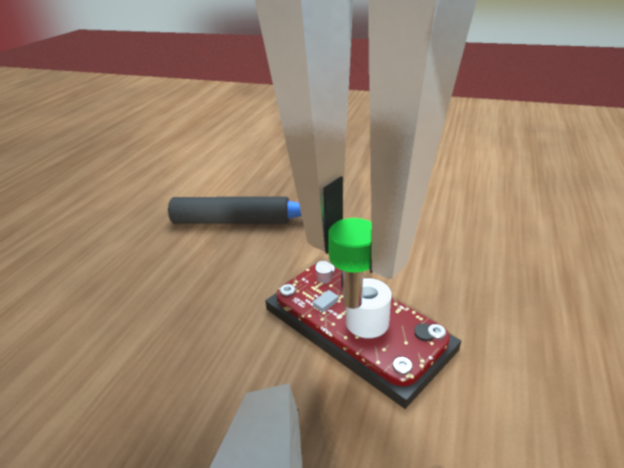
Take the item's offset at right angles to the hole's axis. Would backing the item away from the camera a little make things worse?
No

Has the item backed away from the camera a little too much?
No

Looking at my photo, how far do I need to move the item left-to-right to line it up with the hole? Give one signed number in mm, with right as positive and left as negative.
+5 mm

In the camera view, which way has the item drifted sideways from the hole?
To the left

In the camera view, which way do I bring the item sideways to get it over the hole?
To the right
